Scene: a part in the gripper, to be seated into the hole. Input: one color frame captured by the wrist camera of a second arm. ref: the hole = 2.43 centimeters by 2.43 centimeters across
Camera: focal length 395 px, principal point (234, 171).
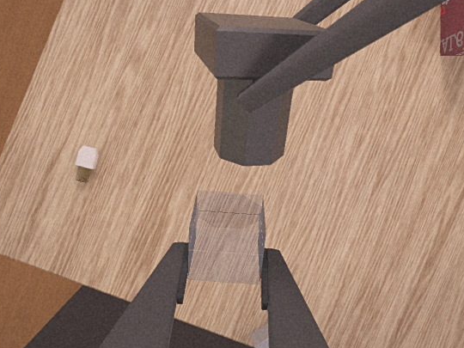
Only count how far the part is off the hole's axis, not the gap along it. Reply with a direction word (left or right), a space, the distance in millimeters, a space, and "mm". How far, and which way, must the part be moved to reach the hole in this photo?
left 5.0 mm
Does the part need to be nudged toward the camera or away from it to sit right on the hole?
Away from it
